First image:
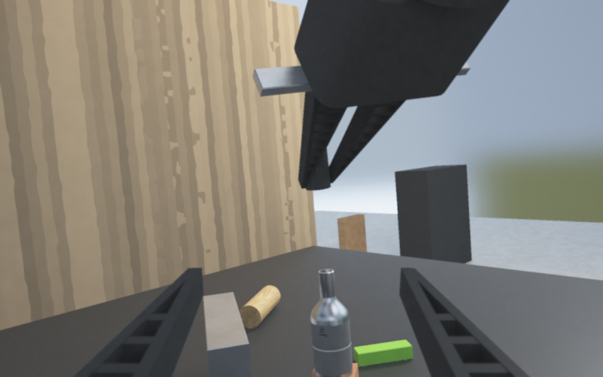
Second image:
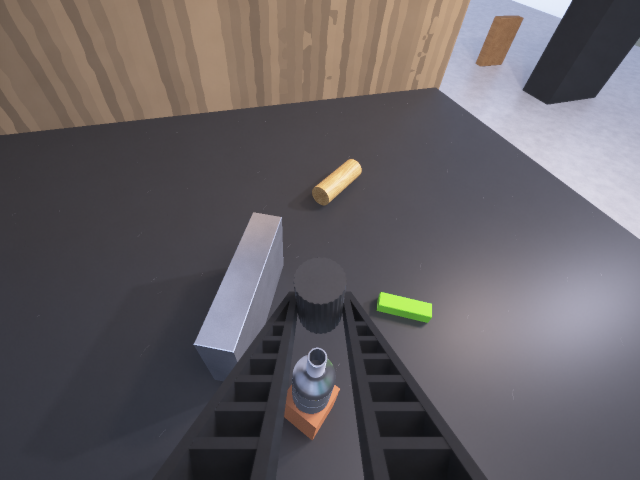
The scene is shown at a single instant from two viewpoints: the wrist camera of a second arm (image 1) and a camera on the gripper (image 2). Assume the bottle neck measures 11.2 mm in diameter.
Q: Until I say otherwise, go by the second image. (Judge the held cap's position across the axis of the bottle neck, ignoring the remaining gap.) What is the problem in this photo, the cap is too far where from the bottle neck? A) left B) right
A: A
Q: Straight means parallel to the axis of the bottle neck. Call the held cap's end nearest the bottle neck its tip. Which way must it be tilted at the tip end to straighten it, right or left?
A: left
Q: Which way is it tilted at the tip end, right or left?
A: right
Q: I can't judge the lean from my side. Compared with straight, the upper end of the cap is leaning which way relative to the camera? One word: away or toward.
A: toward
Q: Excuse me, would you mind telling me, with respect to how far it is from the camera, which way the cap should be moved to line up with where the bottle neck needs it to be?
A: Farther from the camera
